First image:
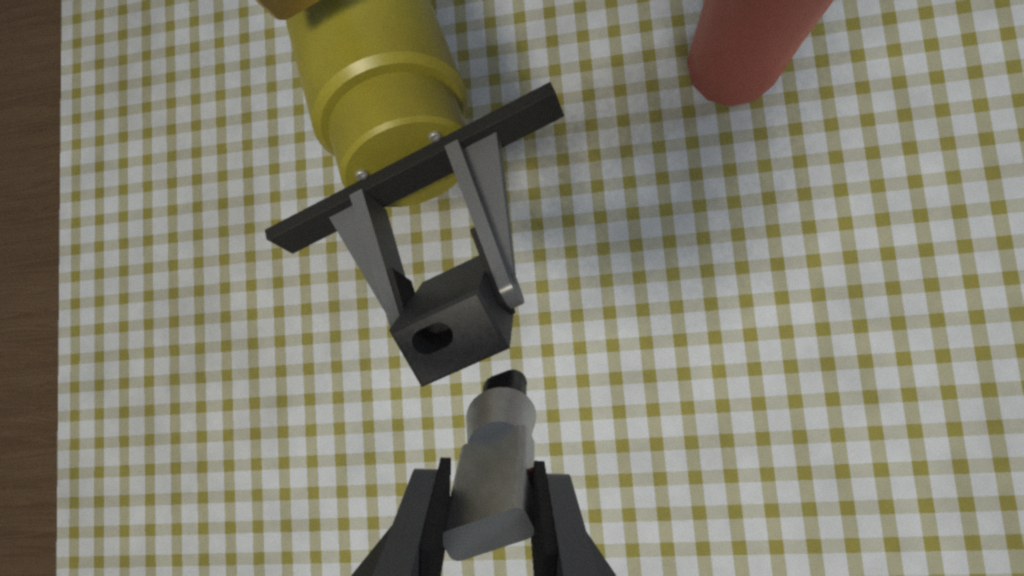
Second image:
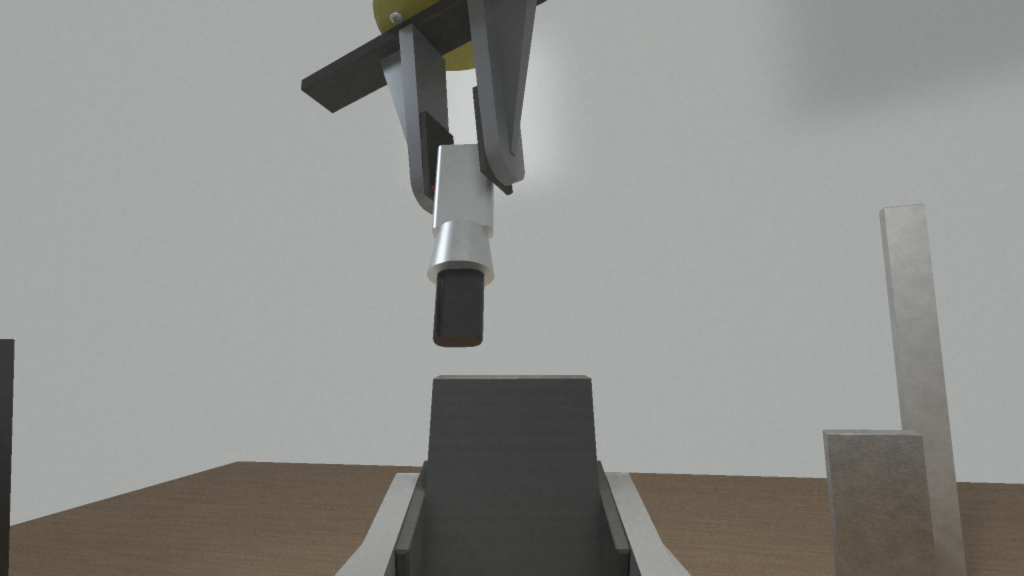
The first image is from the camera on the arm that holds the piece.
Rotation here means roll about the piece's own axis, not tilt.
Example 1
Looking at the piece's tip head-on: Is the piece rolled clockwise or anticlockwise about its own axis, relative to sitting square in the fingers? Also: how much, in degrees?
clockwise, 25.9°

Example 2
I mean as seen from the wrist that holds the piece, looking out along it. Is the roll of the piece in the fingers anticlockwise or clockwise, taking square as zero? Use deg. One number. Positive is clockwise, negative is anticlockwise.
-25.9
